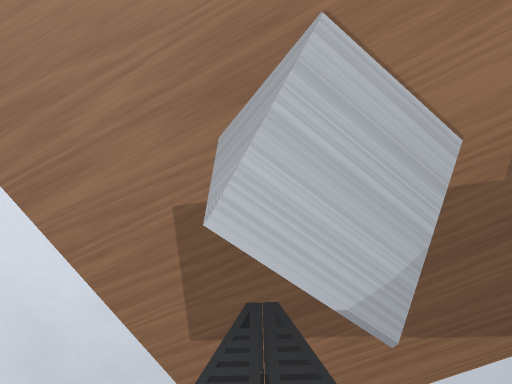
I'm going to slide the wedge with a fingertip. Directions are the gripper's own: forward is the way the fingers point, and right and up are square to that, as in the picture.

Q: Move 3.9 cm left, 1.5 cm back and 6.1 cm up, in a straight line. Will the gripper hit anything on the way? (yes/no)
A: no

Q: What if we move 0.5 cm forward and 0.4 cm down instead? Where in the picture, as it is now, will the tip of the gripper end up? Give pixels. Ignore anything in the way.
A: [262, 307]

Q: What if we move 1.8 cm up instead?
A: [262, 266]

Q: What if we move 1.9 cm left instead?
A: [206, 309]

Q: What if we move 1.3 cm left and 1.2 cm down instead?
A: [226, 335]
